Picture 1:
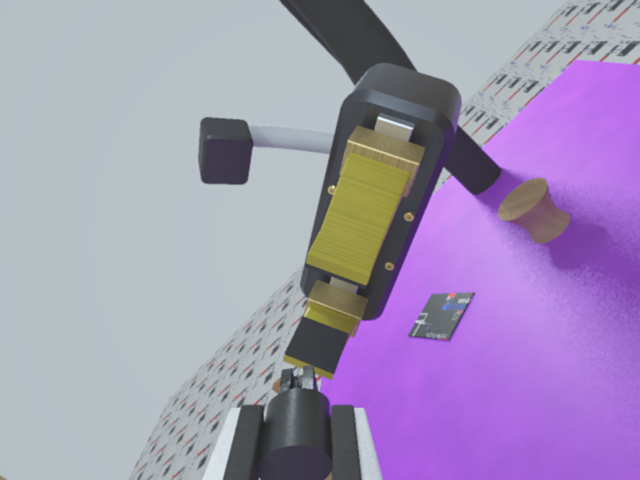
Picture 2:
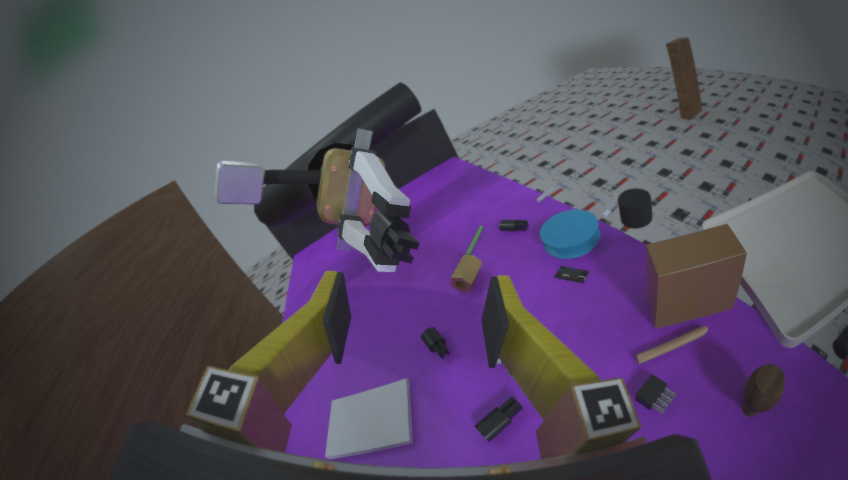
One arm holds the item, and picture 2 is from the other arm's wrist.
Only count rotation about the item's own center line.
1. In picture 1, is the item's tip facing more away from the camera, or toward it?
away

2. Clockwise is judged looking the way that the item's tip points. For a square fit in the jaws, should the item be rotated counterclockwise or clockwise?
clockwise

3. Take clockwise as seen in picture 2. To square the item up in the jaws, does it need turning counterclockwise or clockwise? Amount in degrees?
counterclockwise, 10.2°
